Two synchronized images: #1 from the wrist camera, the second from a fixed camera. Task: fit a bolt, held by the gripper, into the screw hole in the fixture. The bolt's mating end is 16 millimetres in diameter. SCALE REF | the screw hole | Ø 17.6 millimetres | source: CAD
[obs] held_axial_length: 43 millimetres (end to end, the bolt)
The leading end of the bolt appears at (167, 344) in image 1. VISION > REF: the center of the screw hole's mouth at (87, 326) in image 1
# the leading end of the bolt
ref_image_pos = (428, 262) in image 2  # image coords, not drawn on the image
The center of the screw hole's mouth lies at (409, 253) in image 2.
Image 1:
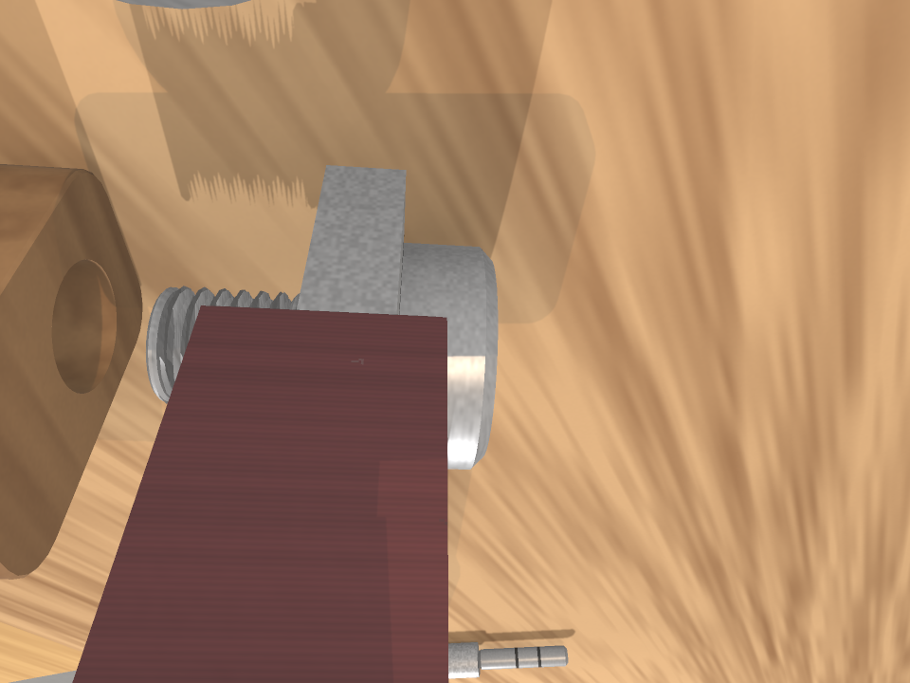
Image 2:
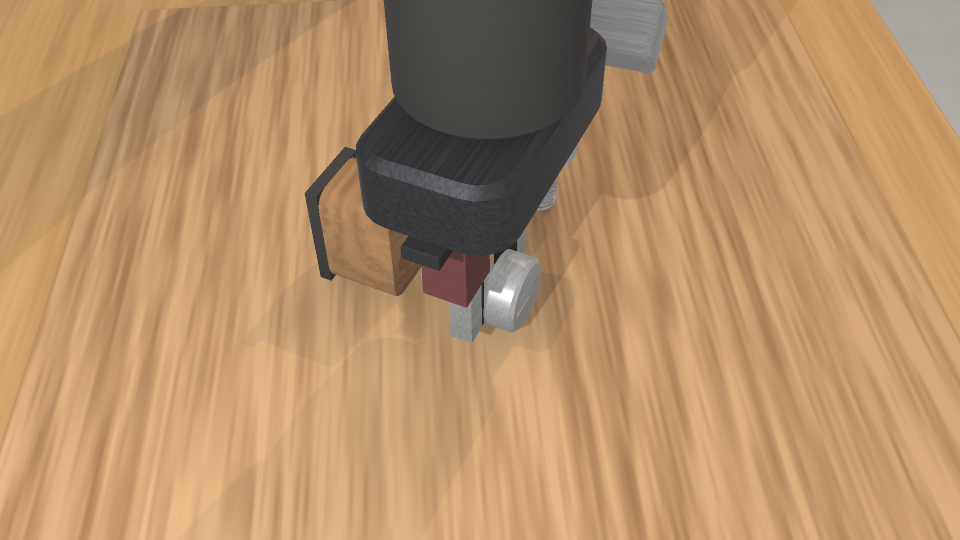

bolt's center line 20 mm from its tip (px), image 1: (317, 350)
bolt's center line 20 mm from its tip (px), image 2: (474, 278)
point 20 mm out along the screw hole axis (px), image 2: (454, 267)
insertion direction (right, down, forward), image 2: [-0.90, -0.30, 0.30]
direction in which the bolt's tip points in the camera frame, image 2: [-0.90, -0.30, 0.30]
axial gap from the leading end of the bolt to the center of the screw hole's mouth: 9.8 mm
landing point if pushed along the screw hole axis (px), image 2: (406, 255)
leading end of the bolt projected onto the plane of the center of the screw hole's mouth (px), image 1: (91, 340)

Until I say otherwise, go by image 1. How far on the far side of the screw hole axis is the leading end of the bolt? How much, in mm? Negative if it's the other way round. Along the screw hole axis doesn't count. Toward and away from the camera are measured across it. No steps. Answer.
1.3

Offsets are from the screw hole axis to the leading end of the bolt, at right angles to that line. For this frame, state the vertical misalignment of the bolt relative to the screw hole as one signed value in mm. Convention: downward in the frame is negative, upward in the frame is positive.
-1.9 mm

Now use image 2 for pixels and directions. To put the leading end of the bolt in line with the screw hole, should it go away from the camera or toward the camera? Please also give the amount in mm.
1.8 mm away

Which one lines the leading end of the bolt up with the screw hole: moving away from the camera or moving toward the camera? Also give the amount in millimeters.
1.8 mm away

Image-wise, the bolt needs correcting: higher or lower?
Higher
